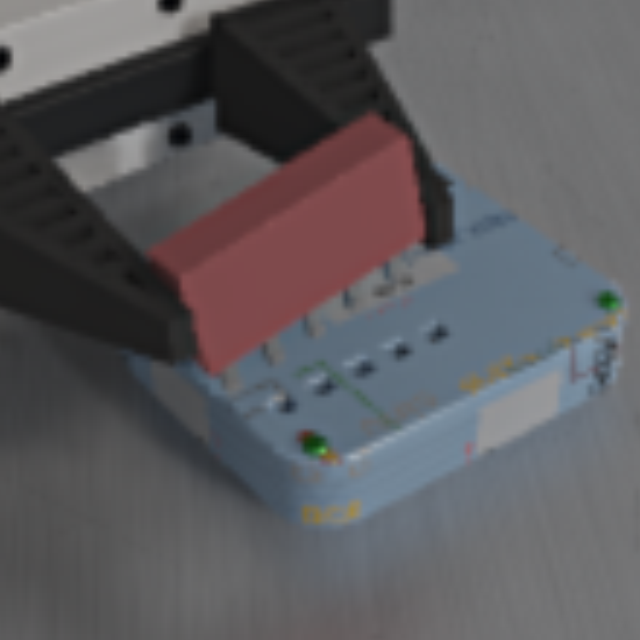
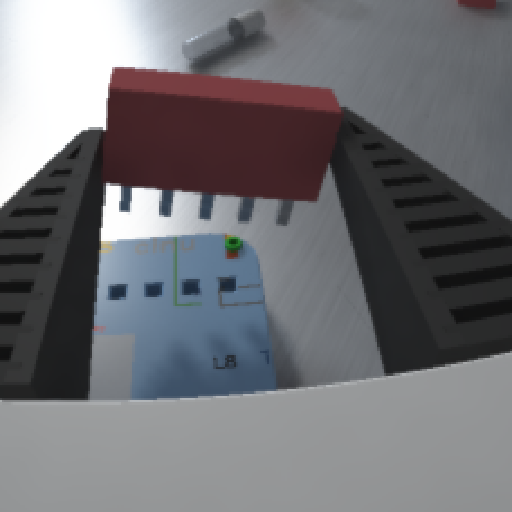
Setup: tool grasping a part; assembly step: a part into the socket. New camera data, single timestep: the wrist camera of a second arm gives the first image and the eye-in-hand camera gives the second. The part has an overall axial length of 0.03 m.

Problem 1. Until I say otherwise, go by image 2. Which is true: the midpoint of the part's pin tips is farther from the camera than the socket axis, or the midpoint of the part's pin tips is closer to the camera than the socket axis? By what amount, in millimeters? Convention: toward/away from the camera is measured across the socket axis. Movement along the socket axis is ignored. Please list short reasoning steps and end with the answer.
Image 2: leading end at (204, 215), socket at (153, 289)
Image 1: leading end at (315, 332), socket at (360, 367)
Let g be the gap along the axis, d the offset away from image 2's camera, and s the offset to the right in image 2
s ≈ 12.9 mm
In image 2 it looks 12.6 mm out along the axis: 0.67 g + 0.74 d - 0.06 s = 12.6
In image 1 it looks 5.5 mm out along the axis: 0.77 g - 0.46 d - 0.44 s = 5.5
Solving: g = 16.4 mm, d = 3.2 mm
Answer: farther, 3.2 mm
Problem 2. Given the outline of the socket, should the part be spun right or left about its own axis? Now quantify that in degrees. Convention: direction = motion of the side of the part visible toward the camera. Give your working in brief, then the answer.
Across its leading end, its midline runs from (119, 208) to (286, 221)
Matched to the socket, that would run from (119, 208) to (286, 221)
So it's rolled about 0°
Answer: 0 degrees
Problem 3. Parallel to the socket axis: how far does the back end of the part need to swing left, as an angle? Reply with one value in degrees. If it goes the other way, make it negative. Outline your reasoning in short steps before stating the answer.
Leading end at (204, 215)
20 mm back along its center line: (218, 133)
If it were straight, that would be at (195, 133)
The difference has a component of 23.1 px right
At about 5.46 px/mm, that's 23.1 / 5.46 = 4.2 mm
Its back end leans asin(4.2 / 20) = 12° that way, so its leading end points left
Answer: 12
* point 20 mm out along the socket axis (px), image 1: (361, 271)
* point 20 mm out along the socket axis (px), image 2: (139, 221)
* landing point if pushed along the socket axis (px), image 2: (210, 270)
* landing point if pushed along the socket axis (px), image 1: (317, 410)
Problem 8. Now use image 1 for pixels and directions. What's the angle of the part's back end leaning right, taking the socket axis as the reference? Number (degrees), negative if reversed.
-10
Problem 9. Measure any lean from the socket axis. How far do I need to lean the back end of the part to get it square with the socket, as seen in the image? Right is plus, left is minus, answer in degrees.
10°
